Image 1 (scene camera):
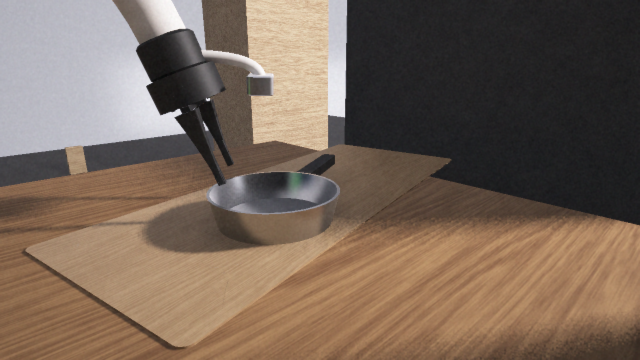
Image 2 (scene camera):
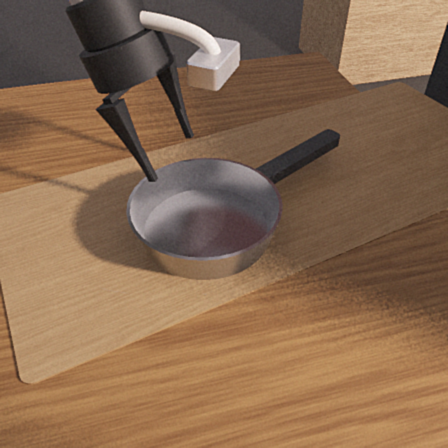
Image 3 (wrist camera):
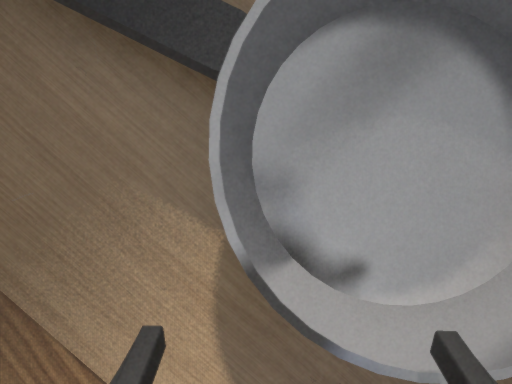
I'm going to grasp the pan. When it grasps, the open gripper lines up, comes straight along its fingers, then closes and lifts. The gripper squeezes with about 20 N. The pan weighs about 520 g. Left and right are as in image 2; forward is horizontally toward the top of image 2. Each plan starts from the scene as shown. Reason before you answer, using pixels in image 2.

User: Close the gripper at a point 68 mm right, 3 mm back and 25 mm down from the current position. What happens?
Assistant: Open fingertips: [220, 198] and [246, 157]
Their height above the table: 20 mm
Way in: clear.
The fingers overlap it by 20 mm from their tips.
Width at the pads: 8 mm
Once gripped, the pads press on it about 10° from head-on.
Weight: about 520 g
Center of mass: [212, 217]
That's more twist than the pads can resist.
Answer: It swings in the fingers, since they grip too far from its center of mass.

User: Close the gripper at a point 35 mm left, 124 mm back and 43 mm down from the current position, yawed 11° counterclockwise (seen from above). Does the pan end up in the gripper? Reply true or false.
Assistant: Open fingertips: [115, 300] and [143, 238]
Their height above the table: 3 mm
Way in: a finger hits the pan at [127, 206].
Answer: false

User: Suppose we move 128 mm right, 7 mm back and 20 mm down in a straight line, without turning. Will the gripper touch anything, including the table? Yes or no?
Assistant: Path of the gripper's tip: [172, 157] to [287, 174]
Height above the table: 46 mm to 26 mm
After 117 mm, a finger hits the pan at [289, 152].
Answer: Yes
